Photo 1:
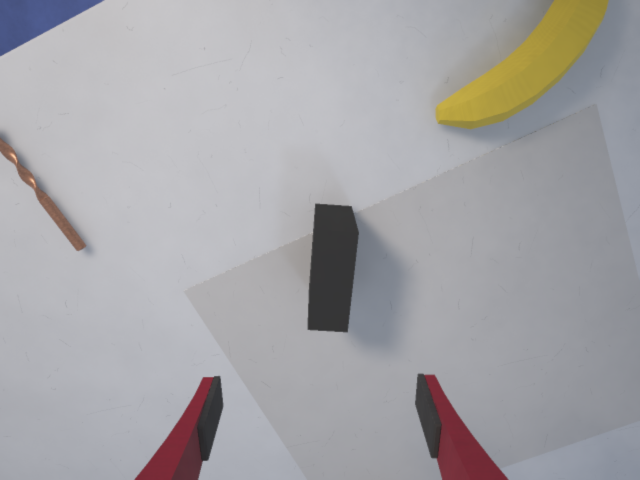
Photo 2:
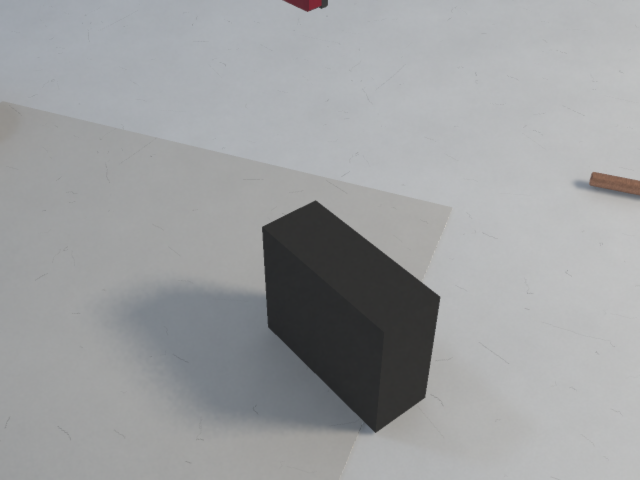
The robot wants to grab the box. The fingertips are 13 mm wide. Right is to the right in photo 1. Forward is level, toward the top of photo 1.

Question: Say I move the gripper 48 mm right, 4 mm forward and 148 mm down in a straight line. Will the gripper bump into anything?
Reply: Yes.
